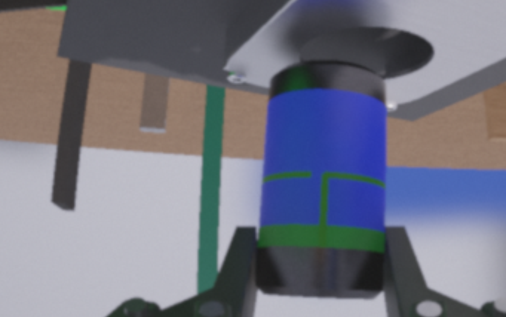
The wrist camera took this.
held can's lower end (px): [328, 79]
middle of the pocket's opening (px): [366, 56]
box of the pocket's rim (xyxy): [298, 26, 434, 81]
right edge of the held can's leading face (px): [379, 80]
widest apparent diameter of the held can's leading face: 101 px
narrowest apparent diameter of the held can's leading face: 37 px
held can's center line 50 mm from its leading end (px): [319, 276]
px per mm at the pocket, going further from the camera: 1.6
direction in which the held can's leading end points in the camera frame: [0.04, -0.94, 0.34]
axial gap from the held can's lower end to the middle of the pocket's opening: 5 mm
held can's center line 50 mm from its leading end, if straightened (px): [329, 276]
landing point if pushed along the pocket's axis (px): [328, 63]
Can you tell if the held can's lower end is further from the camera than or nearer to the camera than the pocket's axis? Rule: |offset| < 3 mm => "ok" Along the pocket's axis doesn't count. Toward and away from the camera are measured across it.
further
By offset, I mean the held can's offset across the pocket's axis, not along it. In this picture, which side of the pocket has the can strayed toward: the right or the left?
It has strayed toward the left.
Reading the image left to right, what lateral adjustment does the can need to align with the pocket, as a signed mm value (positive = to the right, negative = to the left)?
+10 mm
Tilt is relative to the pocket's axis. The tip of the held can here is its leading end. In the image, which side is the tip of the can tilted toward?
Right
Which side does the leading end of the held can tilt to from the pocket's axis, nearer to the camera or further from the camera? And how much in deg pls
further, 0.2°
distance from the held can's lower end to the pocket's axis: 11 mm
